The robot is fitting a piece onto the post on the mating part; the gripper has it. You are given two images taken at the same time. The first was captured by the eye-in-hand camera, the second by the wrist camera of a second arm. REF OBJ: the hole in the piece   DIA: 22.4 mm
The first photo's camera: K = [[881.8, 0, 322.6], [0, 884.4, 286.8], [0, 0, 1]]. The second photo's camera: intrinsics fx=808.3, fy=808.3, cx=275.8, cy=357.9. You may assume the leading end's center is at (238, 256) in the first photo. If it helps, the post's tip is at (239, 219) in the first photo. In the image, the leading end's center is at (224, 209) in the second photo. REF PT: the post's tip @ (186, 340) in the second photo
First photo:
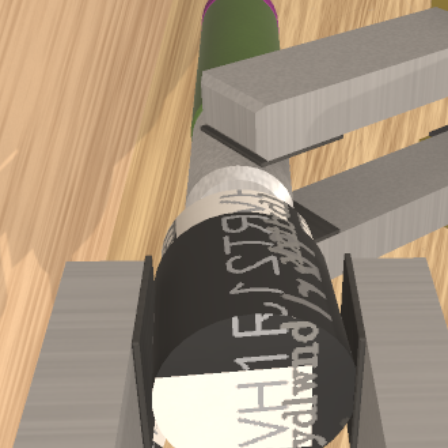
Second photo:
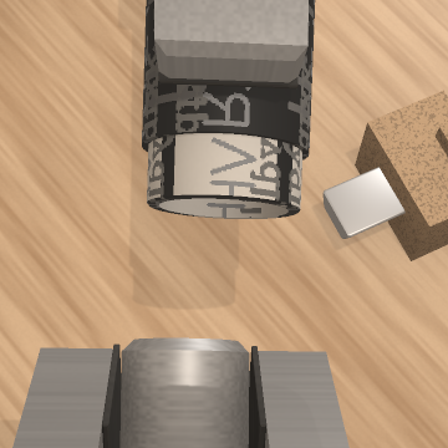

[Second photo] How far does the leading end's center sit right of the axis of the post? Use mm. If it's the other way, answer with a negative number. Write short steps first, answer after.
Leading end at (224, 209), post at (186, 340)
Gap along the axis ≈ 23.0 mm
Pushed straight on, it lands at (222, 341)
Its miss has a component of 36.2 px right
Scale that way ≈ 5.82 px/mm
Offset = 36.2 / 5.82 = 6.2 mm
=> 6.2
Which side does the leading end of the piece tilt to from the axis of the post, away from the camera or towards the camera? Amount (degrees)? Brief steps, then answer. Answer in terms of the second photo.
Leading end at (224, 209)
20 mm back along its center line: (228, 92)
If it were straight, that would be at (225, 95)
The difference has a component of 2.9 px towards the camera
At about 2.04 px/mm, that's 2.9 / 2.04 = 1.4 mm
Its back end leans asin(1.4 / 20) = 4° that way, so its leading end points away from the camera
=> 4 deg away
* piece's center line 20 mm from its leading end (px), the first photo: (247, 325)
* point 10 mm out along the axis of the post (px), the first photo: (239, 246)
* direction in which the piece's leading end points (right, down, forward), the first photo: [-0.15, -0.56, 0.82]
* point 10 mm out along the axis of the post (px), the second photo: (187, 282)
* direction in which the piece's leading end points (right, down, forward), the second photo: [-0.04, 1.00, 0.04]
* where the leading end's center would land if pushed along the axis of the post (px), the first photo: (239, 192)
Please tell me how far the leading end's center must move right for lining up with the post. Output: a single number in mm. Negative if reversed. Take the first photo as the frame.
0.2
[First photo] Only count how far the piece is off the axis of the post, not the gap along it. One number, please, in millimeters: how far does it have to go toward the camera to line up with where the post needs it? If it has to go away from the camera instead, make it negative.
-6.2 mm
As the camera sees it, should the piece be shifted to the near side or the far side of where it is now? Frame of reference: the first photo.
the far side
